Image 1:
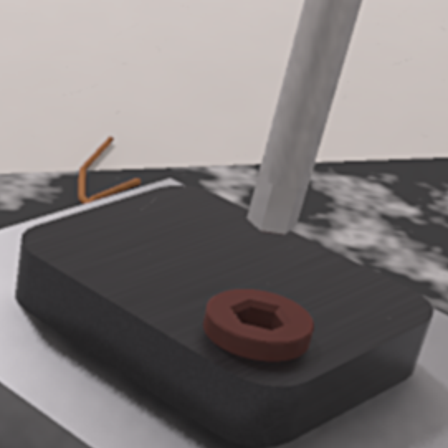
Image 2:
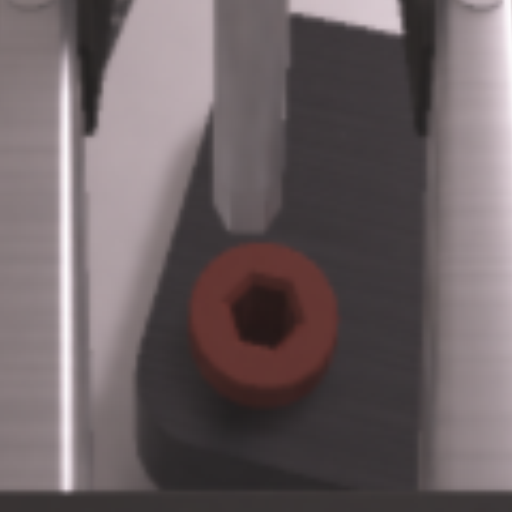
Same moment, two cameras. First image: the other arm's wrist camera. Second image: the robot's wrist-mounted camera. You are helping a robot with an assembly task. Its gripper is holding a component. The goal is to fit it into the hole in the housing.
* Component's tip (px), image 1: x=270, y=224
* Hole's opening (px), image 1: x=260, y=314
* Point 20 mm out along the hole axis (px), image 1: x=282, y=224
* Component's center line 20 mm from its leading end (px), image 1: x=298, y=126
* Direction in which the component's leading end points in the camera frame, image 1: [-0.10, 0.79, 0.61]
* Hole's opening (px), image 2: x=263, y=311
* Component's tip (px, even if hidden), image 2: x=247, y=207
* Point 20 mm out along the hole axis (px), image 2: x=271, y=219
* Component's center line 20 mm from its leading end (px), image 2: x=249, y=111
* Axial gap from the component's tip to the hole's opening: 20.8 mm
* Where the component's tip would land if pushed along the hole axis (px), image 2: x=240, y=303
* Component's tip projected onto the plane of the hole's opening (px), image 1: x=248, y=318

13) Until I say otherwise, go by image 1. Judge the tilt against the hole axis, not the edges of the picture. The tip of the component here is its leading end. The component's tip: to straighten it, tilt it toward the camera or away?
Toward, by 3°.

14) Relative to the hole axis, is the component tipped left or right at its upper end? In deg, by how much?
2° right

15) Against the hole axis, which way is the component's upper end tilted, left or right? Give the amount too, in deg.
2° right

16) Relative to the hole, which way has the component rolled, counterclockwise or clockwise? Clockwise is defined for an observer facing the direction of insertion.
Counterclockwise

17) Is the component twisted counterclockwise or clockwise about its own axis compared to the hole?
Counterclockwise

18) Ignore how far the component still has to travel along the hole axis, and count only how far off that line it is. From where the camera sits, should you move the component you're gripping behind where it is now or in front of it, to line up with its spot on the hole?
Behind

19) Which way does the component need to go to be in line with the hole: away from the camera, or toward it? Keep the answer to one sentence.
It needs to go away from the camera.

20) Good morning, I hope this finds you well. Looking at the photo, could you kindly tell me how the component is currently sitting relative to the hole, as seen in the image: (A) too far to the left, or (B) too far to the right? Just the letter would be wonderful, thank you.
A

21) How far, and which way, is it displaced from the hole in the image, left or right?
2.2 mm left
